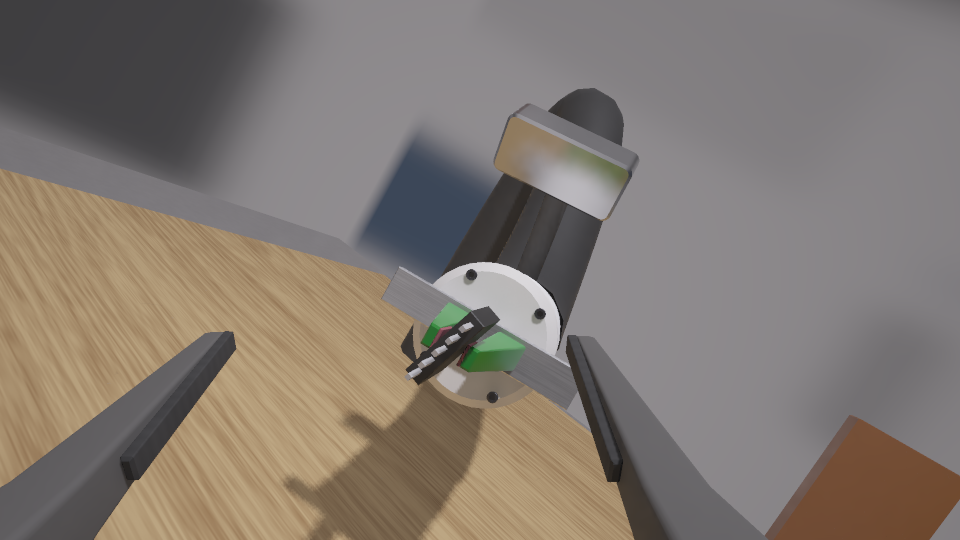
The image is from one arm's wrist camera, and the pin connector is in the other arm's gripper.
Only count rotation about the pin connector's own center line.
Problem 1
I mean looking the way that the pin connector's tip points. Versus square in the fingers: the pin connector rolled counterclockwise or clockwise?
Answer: Counterclockwise
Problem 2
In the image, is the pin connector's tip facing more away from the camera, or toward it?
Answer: Toward
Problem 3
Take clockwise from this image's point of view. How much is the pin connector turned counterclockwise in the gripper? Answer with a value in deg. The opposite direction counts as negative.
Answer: -19
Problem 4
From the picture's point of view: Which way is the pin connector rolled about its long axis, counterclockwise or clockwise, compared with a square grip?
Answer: Clockwise
